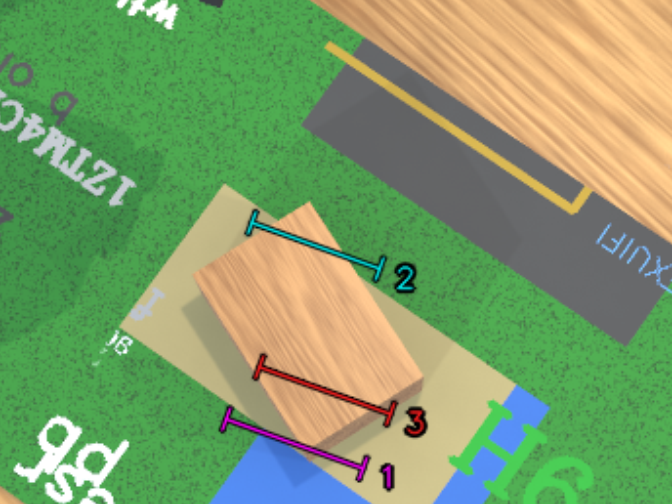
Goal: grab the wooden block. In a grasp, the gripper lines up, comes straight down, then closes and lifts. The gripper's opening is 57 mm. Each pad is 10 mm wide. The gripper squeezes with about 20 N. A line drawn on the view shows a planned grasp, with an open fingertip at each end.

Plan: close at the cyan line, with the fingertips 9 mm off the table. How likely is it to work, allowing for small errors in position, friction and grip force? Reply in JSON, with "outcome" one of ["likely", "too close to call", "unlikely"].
{"outcome": "unlikely"}
